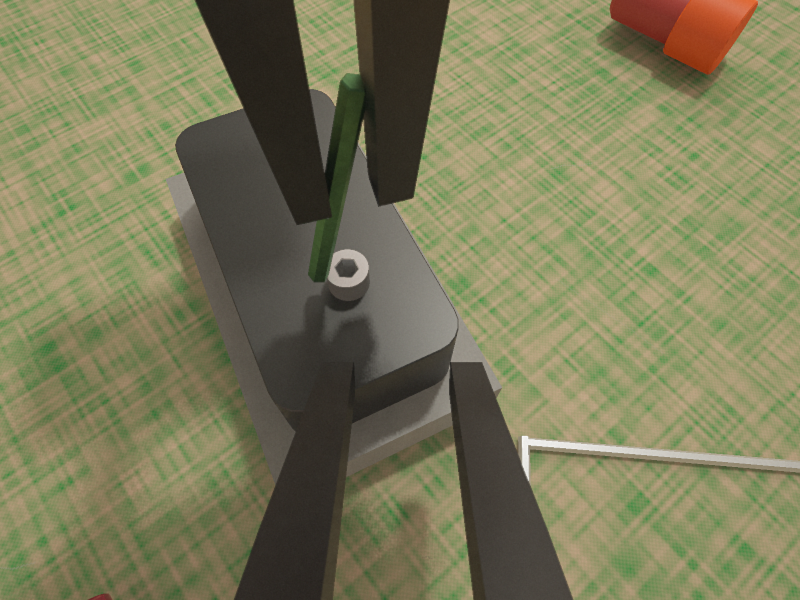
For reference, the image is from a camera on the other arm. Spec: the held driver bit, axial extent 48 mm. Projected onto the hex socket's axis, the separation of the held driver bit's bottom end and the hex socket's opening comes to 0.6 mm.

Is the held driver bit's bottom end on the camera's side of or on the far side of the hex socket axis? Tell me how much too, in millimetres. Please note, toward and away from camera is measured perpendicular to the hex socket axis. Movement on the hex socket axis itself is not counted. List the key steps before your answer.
Leading end at [318, 275], hex socket at [346, 268]
Gap along the axis ≈ 0.6 mm
Pushed straight in, it lands at [318, 276]
Its miss has a component of 3.2 px towards the camera
Scale that way ≈ 4.03 px/mm
Offset = 3.2 / 4.03 = 0.8 mm
Final answer: 0.8 mm to the camera's side

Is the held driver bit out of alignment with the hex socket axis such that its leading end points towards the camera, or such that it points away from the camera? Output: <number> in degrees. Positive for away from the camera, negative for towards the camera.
-3

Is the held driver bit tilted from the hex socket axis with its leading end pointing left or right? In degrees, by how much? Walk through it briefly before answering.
Leading end at [318, 275]
30 mm back along its center line: [338, 172]
If it were straight, that would be at [293, 183]
The difference has a component of 45.5 px right
At about 6.11 px/mm, that's 45.5 / 6.11 = 7.4 mm
Its rear end leans asin(7.4 / 30) = 14° that way, so its leading end points left
Final answer: 14 deg left

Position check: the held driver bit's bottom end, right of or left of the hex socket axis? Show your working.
Leading end at [318, 275], hex socket at [346, 268]
Gap along the axis ≈ 0.6 mm
Pushed straight in, it lands at [318, 276]
Its miss has a component of 29.3 px left
Scale that way ≈ 4.71 px/mm
Offset = 29.3 / 4.71 = 6.2 mm
Final answer: left

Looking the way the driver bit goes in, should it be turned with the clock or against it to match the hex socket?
With it

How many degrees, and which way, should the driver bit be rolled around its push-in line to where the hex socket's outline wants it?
13° clockwise.
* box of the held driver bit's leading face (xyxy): [308, 268, 328, 283]
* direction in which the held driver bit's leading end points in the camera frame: [-0.23, 0.53, 0.81]
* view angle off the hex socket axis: 31 deg
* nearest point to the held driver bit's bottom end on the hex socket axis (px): [346, 266]
